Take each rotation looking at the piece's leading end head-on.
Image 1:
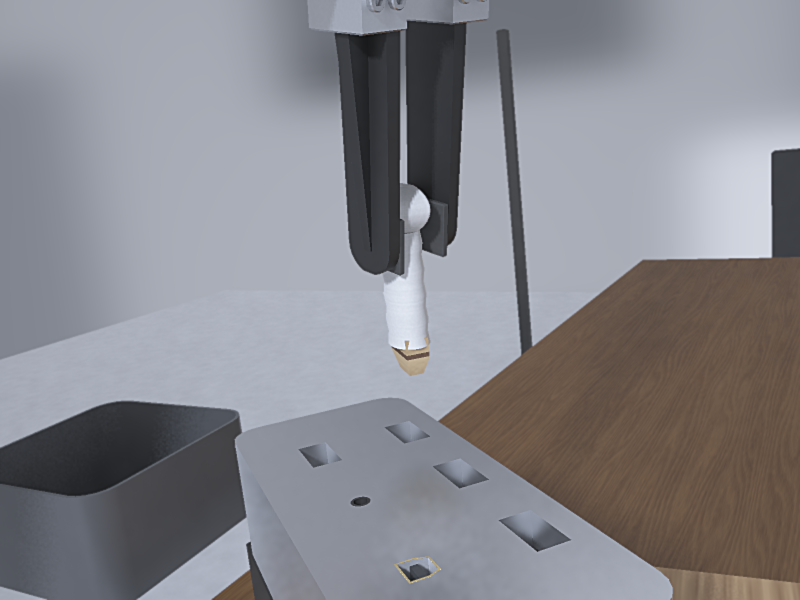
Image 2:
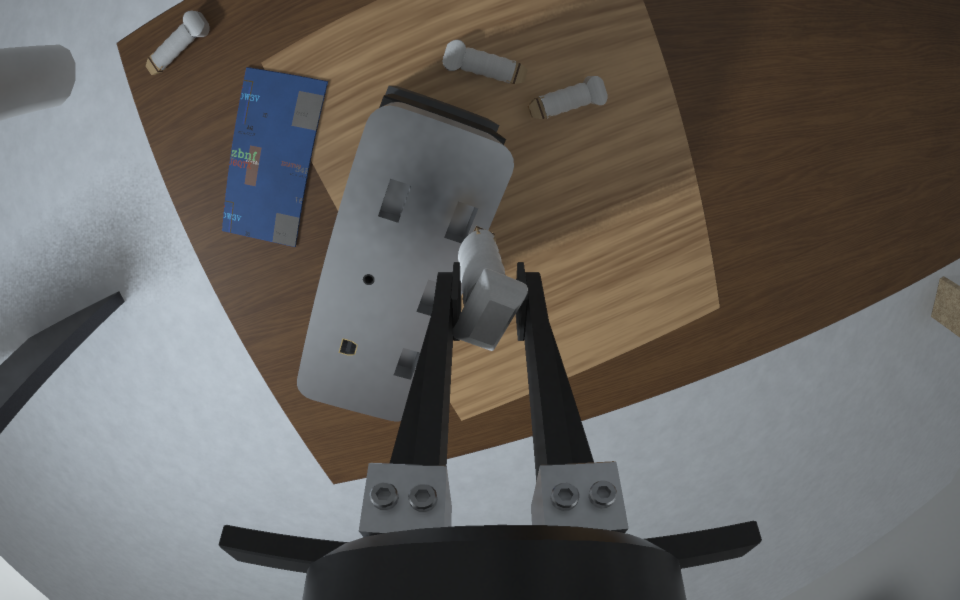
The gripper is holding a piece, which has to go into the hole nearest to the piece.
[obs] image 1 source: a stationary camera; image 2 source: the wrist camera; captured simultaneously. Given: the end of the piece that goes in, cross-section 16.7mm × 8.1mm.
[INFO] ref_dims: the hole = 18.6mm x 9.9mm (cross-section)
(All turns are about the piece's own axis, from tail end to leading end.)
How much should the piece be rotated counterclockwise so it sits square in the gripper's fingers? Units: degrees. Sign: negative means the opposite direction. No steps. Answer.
-26
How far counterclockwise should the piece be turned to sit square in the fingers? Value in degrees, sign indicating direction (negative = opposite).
-26
